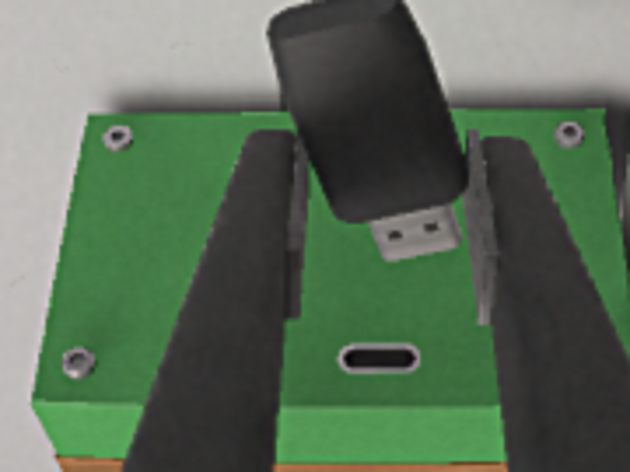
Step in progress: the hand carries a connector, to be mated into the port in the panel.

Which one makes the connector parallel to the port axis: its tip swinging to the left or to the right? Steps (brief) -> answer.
Tip at x=423, y=248
20 mm back along its center line: x=360, y=84
If it were straight, that would be at x=423, y=114
The difference has a component of 63.0 px to the left
At about 11.44 px/mm, that's 63.0 / 11.44 = 5.5 mm
Its back end leans asin(5.5 / 20) = 16° that way, so its tip points to the right
Answer: left
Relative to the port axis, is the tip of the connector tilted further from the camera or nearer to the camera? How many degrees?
nearer, 15°
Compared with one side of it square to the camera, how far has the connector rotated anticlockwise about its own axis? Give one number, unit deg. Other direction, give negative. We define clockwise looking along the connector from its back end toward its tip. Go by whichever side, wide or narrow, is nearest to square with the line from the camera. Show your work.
Across its tip, its midline runs from x=383, y=256 to x=463, y=239
Square to the camera, that would run from x=383, y=263 to x=461, y=233
So it's rolled about 15° clockwise
Answer: -15
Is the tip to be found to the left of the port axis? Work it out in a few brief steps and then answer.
Tip at x=423, y=248, port at x=379, y=358
Gap along the axis ≈ 28.4 mm
Pushed straight in, it lands at x=422, y=386
Its miss has a component of 41.9 px to the right
Scale that way ≈ 8.53 px/mm
Offset = 41.9 / 8.53 = 4.9 mm
Answer: no
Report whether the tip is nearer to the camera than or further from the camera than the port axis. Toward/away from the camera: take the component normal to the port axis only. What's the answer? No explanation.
nearer
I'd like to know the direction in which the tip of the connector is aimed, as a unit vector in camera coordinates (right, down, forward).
[0.29, 0.81, 0.50]
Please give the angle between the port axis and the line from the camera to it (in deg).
30°
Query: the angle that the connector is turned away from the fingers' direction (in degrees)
84°
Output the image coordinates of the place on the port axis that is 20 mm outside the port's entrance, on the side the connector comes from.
x=374, y=264
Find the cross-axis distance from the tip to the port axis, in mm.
6.3 mm
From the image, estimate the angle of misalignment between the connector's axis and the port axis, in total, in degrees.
22°
